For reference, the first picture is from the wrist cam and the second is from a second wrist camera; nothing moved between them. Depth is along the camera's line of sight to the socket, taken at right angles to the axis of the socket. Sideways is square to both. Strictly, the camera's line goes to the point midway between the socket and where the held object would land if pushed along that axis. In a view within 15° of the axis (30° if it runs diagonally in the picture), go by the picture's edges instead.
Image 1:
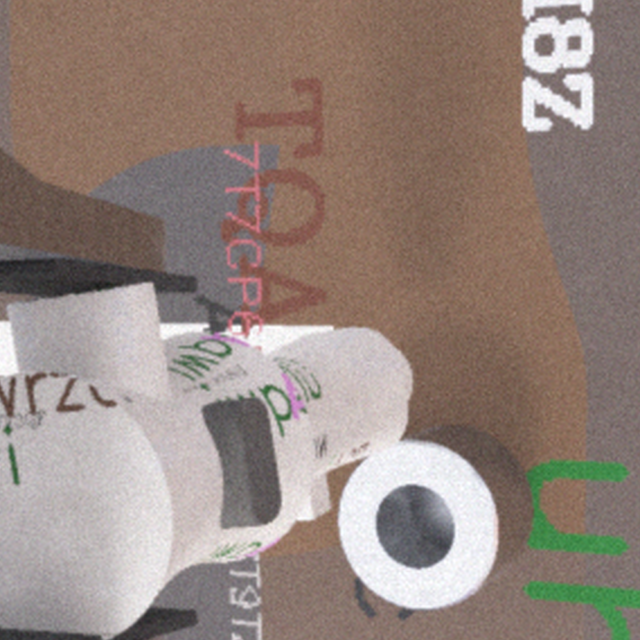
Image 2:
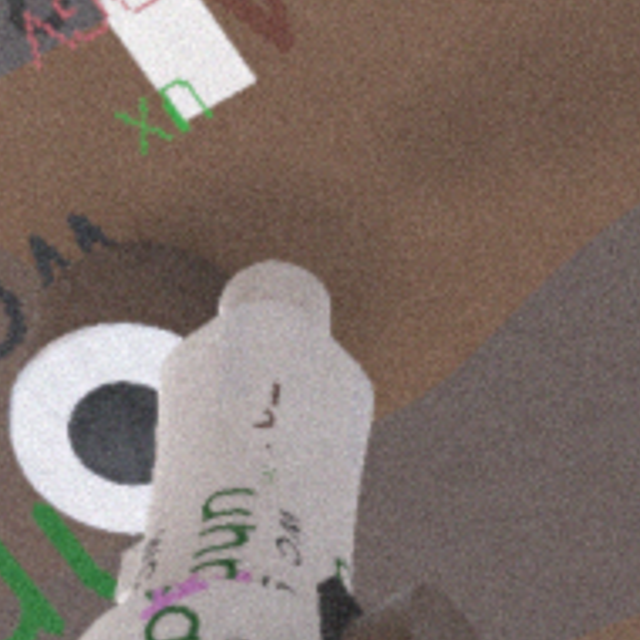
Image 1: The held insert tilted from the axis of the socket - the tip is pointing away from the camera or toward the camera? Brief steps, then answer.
Tip at (378, 379)
50 mm back along its center line: (153, 468)
If it were straight, that would be at (127, 448)
The difference has a component of 16.8 px toward the camera
At about 10.78 px/mm, that's 16.8 / 10.78 = 1.6 mm
Its tail end leans asin(1.6 / 50) = 2° that way, so its tip points away from the camera
=> away
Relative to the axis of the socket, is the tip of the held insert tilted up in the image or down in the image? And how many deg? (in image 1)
up, 3°
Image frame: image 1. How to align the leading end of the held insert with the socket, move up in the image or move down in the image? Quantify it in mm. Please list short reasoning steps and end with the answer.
Tip at (378, 379), socket at (414, 526)
Gap along the axis ≈ 0.4 mm
Pushed straight in, it lands at (379, 378)
Its miss has a component of 150.5 px up in the image
Scale that way ≈ 9.28 px/mm
Offset = 150.5 / 9.28 = 16.2 mm
=> down, 16.2 mm
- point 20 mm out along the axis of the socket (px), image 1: (337, 567)
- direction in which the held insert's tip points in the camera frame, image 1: [0.37, -0.15, 0.92]
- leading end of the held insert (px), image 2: (276, 306)
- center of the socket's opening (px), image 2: (128, 434)
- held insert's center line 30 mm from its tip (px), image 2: (243, 586)
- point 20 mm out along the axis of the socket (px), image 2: (90, 605)
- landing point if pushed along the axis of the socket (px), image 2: (276, 303)
